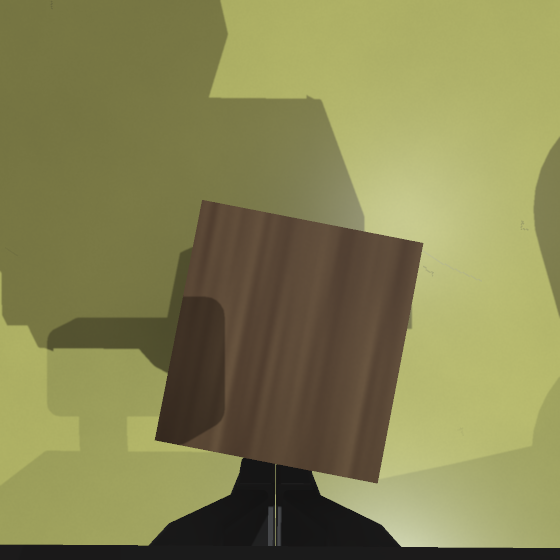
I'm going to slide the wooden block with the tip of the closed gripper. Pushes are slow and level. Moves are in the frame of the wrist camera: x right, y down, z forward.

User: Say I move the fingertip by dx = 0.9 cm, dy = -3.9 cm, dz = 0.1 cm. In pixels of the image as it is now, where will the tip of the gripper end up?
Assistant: (307, 353)

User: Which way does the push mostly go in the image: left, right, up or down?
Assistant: up

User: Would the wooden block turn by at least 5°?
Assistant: Yes.

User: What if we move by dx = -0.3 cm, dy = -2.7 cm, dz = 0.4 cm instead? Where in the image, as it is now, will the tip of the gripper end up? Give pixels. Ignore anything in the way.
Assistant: (263, 394)

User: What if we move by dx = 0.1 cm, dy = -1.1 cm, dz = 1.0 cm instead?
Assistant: (279, 442)

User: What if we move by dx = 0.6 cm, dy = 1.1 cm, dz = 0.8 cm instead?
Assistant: (296, 521)
